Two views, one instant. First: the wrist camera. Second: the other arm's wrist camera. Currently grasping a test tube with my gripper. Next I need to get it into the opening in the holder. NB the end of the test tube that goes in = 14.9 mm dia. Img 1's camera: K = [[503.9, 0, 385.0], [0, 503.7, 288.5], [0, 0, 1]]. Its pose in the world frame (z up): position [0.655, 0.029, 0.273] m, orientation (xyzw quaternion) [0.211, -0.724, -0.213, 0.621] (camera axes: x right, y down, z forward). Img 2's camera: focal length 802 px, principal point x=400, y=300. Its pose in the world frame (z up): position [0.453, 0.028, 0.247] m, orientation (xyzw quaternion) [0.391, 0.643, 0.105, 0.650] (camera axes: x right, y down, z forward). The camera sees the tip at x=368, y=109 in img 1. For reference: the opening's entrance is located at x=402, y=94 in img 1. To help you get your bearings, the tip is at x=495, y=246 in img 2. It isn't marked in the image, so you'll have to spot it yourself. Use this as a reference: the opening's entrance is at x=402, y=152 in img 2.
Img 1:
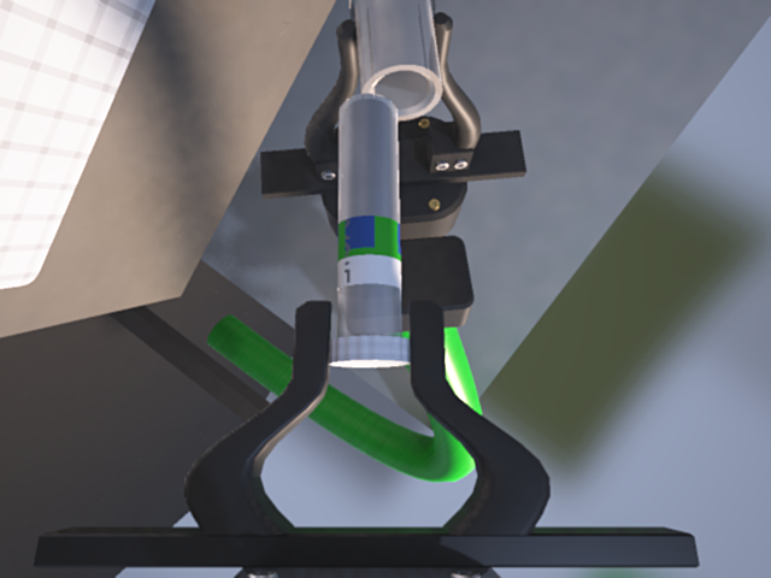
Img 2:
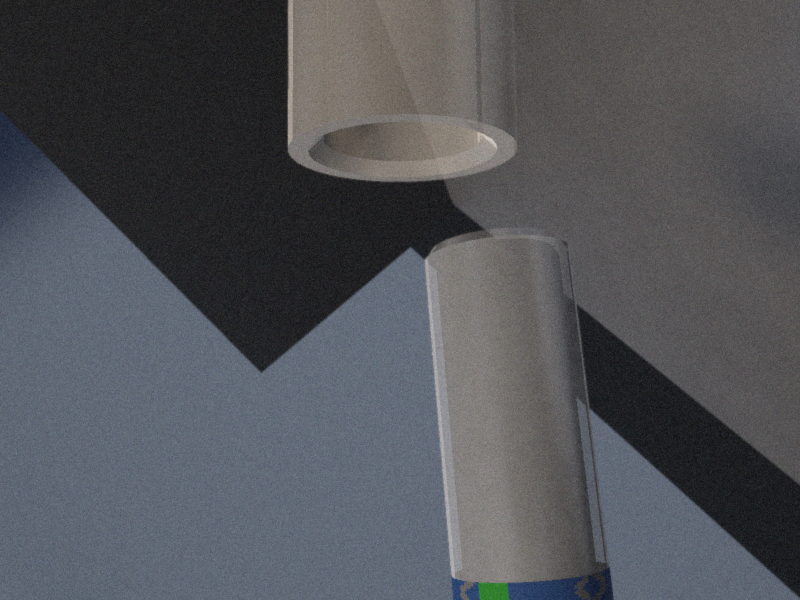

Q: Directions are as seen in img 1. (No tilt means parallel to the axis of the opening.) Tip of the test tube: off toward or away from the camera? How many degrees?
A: Toward, 5°
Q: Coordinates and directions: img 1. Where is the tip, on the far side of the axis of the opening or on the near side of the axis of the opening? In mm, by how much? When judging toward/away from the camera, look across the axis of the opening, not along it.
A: near side, 6.3 mm
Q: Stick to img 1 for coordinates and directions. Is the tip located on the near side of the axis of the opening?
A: yes
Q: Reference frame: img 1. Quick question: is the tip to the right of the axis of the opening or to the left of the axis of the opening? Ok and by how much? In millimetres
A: left, 9.3 mm
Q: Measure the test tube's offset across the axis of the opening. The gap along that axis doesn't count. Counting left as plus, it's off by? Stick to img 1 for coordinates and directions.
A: 9.3 mm
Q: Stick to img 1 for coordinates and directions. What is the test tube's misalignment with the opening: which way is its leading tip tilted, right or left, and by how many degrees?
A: Right, 4 degrees
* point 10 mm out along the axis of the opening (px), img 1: x=405, y=125
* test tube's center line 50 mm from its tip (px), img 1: x=369, y=298
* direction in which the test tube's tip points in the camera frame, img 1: [-0.01, -0.97, 0.23]
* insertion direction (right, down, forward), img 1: [-0.08, -0.94, 0.32]
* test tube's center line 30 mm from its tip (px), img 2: x=526, y=546
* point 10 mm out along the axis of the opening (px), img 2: x=403, y=253
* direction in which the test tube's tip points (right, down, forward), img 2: [-0.08, -0.98, 0.20]
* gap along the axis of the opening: 8.4 mm
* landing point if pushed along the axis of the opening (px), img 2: x=493, y=167
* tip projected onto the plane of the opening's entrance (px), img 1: x=366, y=82
